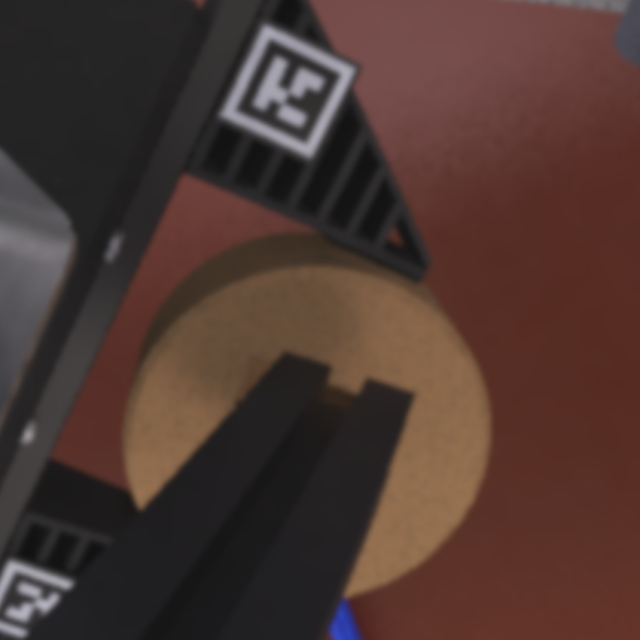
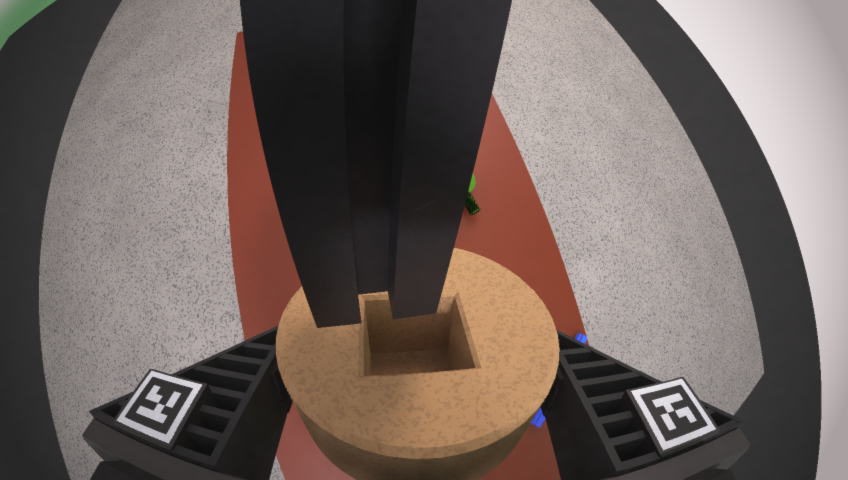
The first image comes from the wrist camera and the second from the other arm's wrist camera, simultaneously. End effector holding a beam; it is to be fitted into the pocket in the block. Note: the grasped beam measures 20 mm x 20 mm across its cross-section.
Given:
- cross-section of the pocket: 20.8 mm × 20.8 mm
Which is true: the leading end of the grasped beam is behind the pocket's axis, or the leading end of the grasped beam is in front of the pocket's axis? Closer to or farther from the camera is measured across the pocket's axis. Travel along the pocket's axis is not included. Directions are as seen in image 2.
Behind
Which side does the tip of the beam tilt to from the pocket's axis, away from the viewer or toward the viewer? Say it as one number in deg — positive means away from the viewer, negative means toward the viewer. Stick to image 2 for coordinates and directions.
17.0
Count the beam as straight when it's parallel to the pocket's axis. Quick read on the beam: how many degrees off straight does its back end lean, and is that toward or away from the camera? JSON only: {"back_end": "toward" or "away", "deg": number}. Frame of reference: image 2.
{"back_end": "toward", "deg": 17.0}
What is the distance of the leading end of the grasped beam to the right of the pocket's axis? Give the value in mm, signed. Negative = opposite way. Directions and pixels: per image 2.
-8
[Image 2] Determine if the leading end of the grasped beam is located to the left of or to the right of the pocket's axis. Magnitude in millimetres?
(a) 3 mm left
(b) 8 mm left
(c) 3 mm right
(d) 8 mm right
b
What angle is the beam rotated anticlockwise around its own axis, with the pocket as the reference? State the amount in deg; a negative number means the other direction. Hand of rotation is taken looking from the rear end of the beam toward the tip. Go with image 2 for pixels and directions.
6.8
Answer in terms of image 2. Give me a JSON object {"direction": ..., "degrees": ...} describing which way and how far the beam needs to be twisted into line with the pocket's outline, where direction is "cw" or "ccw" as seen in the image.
{"direction": "cw", "degrees": 6.8}
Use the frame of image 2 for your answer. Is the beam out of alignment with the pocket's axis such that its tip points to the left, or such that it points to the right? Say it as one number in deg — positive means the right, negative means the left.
-2.2
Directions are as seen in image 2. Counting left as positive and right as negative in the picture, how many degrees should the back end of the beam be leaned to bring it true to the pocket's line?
2.2°
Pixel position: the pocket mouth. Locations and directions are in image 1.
[293, 438]
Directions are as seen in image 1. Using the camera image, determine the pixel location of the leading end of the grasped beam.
[331, 433]
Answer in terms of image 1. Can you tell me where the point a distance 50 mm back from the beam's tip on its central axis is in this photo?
[237, 594]
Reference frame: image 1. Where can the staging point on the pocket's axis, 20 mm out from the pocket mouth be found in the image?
[301, 496]
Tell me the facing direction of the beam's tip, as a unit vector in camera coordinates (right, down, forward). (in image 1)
[0.40, -0.31, 0.86]
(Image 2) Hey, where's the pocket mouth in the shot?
[414, 329]
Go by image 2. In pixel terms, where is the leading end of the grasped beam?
[369, 272]
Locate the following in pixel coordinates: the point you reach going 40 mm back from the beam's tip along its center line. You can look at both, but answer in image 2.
[368, 40]
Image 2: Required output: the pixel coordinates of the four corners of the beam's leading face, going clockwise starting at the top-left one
[314, 237], [413, 227], [436, 313], [317, 328]
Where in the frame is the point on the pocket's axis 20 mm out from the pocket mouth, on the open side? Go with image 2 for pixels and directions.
[417, 246]
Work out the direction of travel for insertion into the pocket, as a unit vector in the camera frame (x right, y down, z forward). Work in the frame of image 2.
[-0.04, 0.85, 0.52]
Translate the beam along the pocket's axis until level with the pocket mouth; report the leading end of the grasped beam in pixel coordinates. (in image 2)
[373, 324]
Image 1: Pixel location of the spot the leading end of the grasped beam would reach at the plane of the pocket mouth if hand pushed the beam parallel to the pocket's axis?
[323, 398]
